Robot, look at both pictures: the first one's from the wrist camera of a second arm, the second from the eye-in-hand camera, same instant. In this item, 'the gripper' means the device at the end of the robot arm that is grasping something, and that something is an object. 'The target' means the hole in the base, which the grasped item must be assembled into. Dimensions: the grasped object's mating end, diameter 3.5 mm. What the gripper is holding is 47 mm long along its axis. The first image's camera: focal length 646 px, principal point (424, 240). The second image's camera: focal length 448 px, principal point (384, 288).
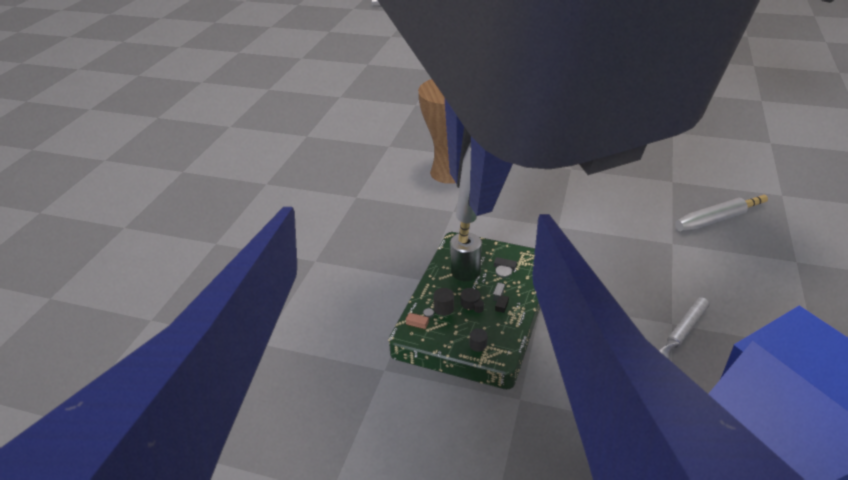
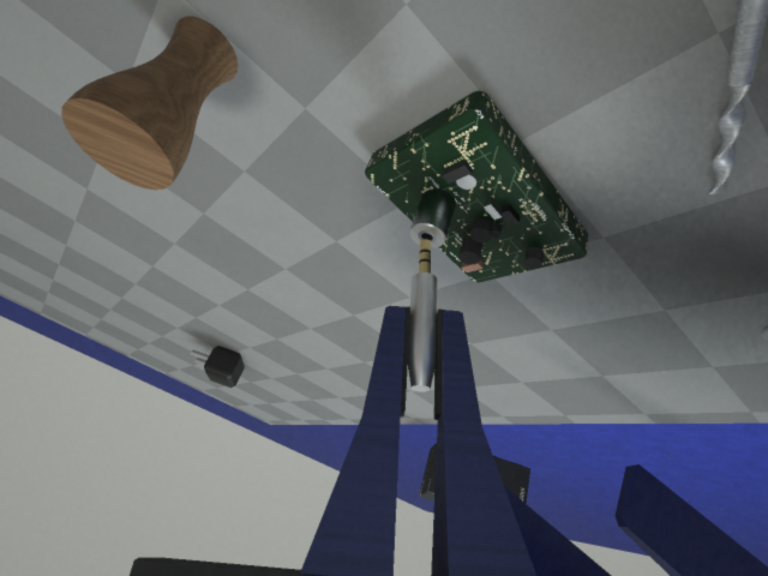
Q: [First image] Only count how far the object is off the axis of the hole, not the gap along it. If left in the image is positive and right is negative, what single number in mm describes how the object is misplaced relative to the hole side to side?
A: +1.2 mm
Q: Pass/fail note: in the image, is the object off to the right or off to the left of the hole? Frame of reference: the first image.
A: Off to the left
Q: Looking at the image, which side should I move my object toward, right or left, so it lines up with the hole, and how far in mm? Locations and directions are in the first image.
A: Right, 1.2 mm
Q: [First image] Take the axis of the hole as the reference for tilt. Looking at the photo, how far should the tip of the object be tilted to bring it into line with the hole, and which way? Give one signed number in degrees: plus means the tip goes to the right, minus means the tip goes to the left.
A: 6°
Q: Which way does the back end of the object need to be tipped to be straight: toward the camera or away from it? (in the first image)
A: The back end needs to be tipped away from the camera.
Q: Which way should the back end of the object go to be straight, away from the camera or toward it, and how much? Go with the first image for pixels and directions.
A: Away from the camera, 11 degrees.
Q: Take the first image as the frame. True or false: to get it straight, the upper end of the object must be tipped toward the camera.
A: False
